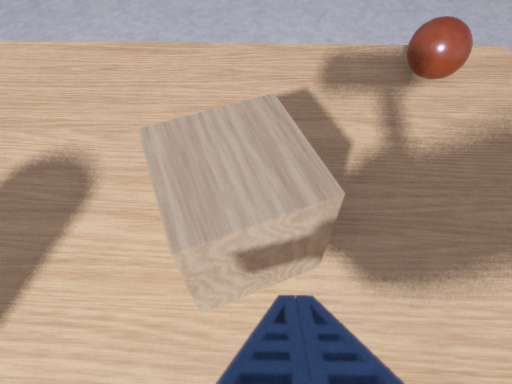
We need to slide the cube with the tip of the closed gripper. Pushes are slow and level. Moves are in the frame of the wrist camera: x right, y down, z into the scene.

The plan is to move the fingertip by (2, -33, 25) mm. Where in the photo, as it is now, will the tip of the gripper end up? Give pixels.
(293, 197)

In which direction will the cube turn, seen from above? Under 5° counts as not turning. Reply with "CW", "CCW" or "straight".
CCW

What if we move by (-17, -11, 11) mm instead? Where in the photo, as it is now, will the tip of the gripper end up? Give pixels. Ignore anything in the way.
(242, 264)

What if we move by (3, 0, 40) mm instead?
(290, 274)
